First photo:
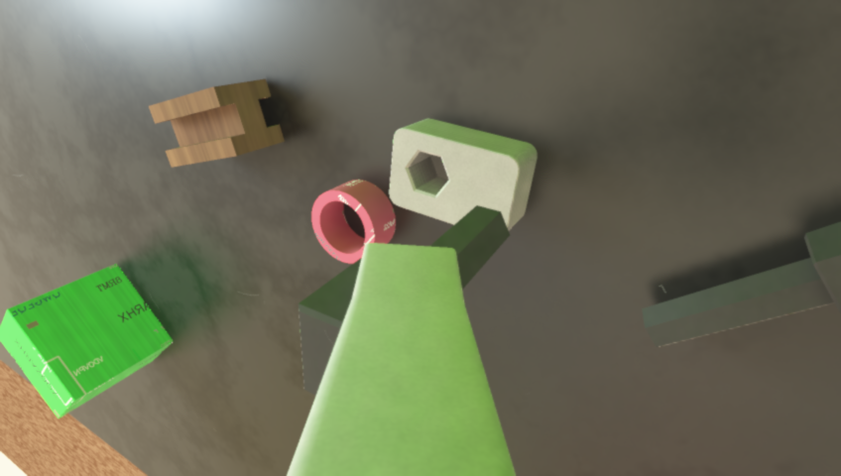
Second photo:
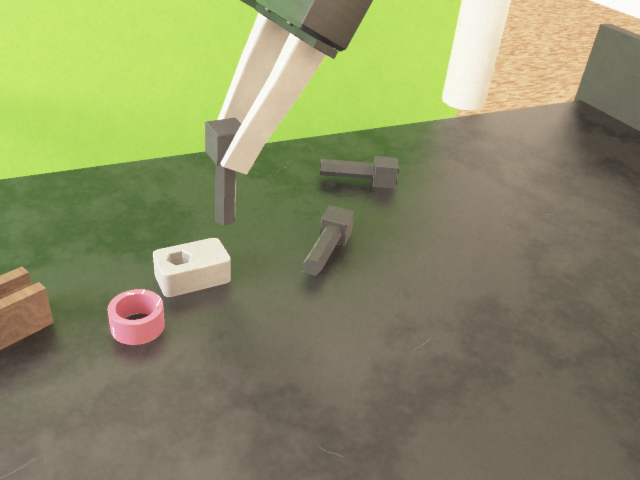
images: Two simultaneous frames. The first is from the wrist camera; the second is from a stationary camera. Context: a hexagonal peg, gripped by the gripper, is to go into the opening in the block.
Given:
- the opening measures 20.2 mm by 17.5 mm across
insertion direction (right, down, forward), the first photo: [0.49, -0.37, 0.79]
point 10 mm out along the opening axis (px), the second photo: [178, 247]
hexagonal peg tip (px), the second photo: [225, 219]
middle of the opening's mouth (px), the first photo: [427, 174]
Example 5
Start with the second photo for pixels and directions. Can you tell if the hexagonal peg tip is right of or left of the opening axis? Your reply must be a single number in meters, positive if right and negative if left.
+0.038
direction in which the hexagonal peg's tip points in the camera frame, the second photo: [-0.10, 0.81, 0.58]
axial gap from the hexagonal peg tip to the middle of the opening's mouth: 0.029 m
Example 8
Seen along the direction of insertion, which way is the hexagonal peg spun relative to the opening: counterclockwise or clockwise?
It's spun counterclockwise.
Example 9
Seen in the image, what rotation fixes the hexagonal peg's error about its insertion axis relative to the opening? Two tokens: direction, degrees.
clockwise 2.3
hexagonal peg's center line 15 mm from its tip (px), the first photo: [469, 245]
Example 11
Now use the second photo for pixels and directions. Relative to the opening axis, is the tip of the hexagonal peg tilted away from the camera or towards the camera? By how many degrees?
0.6° away
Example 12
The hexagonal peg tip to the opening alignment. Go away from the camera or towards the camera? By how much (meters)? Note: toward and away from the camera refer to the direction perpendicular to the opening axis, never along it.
0.011 m towards
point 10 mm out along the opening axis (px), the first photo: [415, 180]
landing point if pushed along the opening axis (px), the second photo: [225, 247]
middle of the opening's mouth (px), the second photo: [179, 257]
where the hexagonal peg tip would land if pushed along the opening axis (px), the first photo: [514, 202]
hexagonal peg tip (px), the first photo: [486, 228]
